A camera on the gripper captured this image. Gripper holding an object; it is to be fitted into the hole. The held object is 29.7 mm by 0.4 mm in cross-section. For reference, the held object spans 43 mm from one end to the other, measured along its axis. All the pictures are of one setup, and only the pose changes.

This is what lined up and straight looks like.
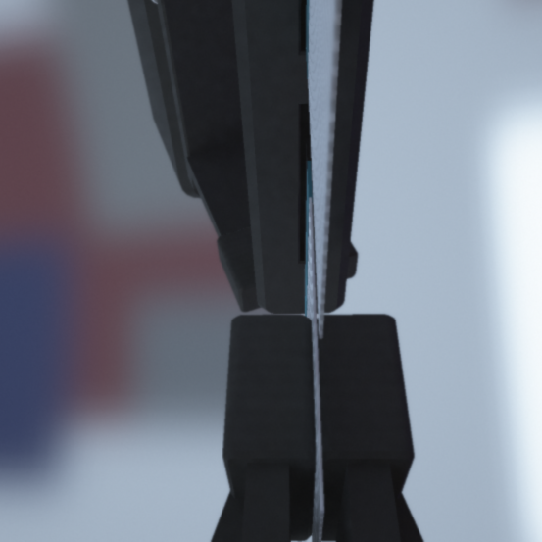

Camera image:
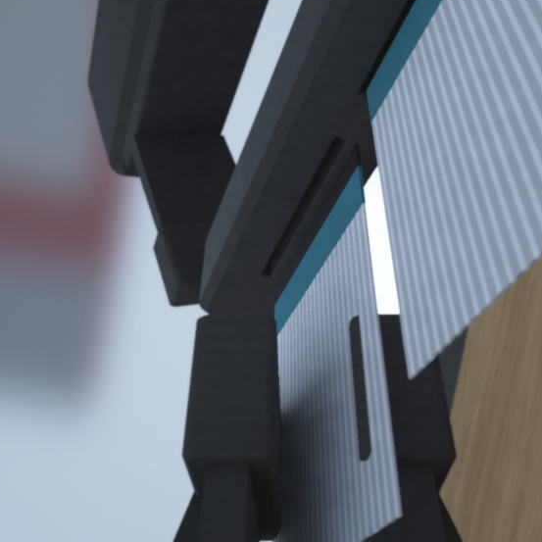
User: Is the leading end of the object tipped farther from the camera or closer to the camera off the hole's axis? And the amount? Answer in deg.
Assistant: 0°
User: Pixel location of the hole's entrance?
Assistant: [299, 216]

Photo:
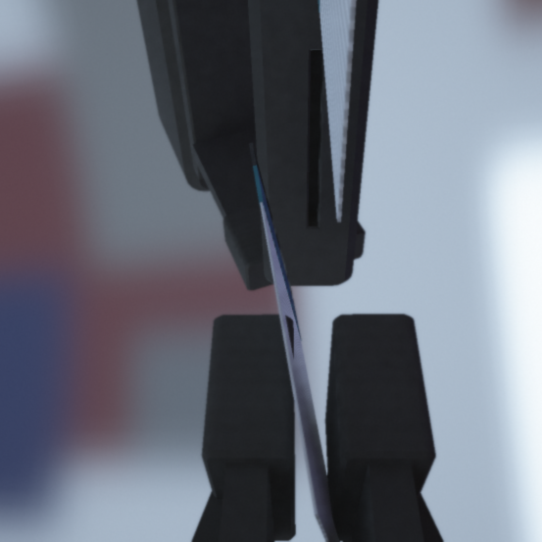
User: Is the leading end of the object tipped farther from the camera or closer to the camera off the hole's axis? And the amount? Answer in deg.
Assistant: 3° closer
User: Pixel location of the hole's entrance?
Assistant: [315, 150]

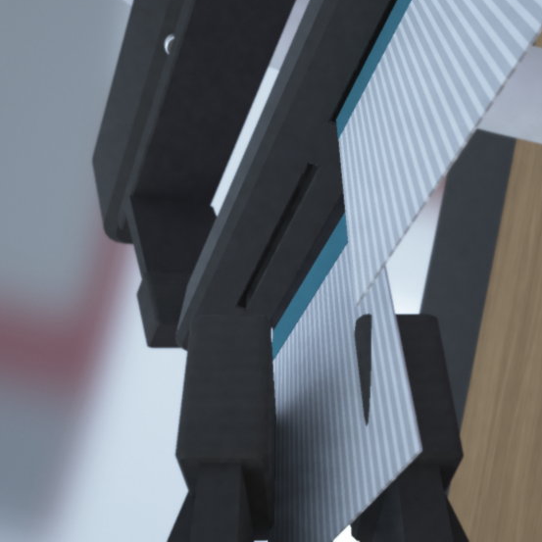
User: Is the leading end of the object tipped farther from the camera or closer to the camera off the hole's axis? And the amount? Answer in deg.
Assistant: 1° closer
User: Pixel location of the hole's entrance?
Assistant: [274, 243]

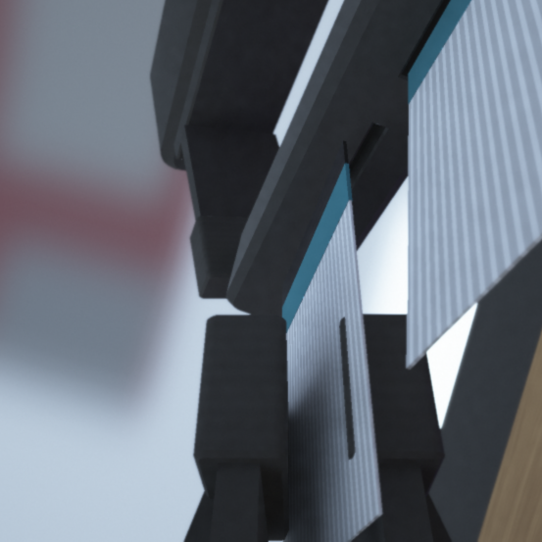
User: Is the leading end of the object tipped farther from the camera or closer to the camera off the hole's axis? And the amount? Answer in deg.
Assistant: 2° closer
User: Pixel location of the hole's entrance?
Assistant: [332, 208]

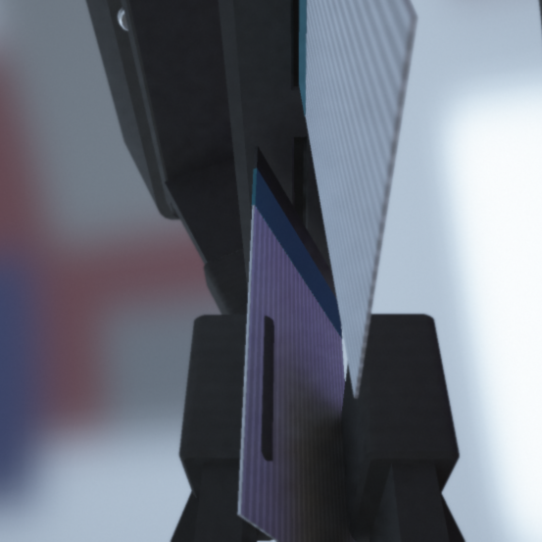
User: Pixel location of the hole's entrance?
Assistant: [300, 223]

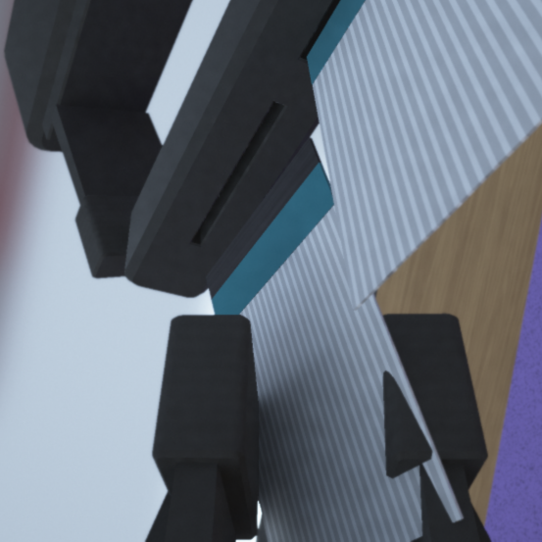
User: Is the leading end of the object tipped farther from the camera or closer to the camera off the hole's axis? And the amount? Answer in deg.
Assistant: 7° closer
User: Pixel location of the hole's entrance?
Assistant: [233, 182]

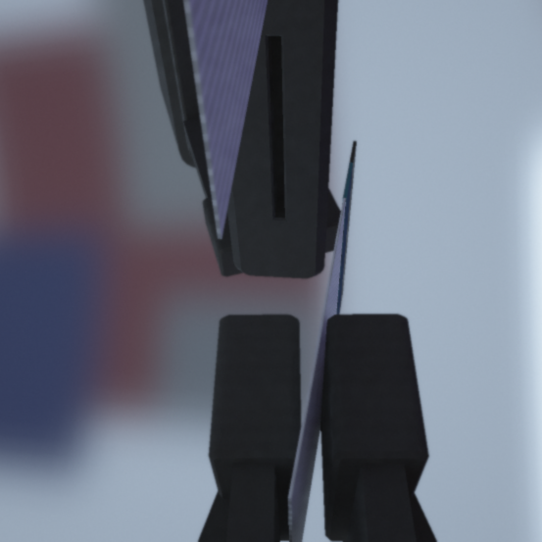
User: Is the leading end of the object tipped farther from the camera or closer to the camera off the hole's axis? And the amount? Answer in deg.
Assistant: 1° farther
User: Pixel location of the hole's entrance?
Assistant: [277, 140]
